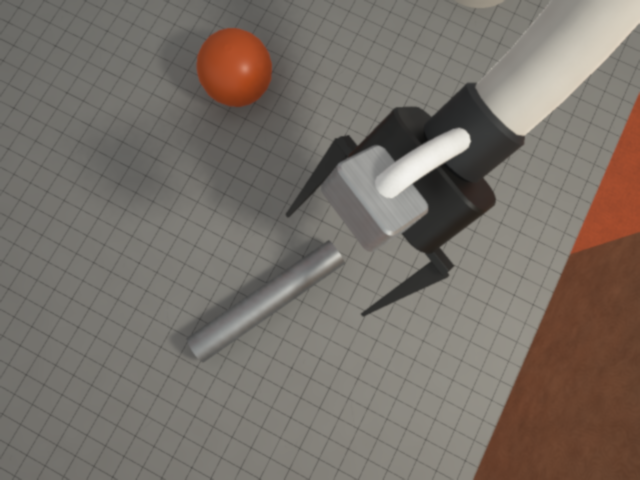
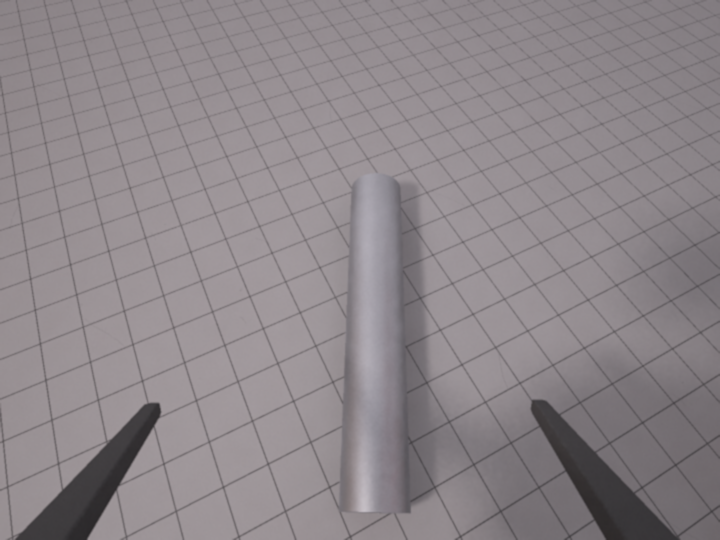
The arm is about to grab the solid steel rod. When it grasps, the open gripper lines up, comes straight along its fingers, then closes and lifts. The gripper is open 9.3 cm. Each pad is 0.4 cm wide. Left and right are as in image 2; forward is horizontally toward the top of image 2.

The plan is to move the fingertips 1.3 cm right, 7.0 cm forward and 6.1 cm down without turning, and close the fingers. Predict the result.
It slips out of the fingers as they lift.

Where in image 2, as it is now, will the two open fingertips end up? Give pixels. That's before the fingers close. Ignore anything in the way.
[276, 279] and [482, 278]

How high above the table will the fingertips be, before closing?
2.5 cm
